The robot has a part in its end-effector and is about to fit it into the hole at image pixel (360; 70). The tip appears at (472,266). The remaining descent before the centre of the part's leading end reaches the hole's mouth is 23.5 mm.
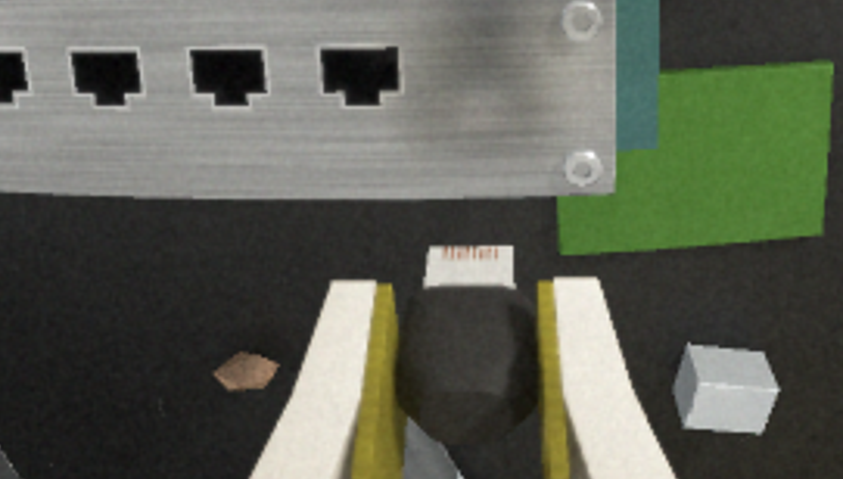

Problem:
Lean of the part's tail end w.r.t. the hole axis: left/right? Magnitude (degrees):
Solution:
0°
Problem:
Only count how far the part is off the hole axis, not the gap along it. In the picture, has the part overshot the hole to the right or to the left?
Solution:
It has overshot to the right.
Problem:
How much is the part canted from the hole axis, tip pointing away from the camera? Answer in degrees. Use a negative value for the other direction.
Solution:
0
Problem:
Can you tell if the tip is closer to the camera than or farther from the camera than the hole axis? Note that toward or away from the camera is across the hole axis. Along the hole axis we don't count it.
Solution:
farther
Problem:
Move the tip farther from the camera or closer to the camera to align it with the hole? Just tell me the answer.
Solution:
closer
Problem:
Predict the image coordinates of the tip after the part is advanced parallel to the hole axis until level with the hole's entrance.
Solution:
(475,194)
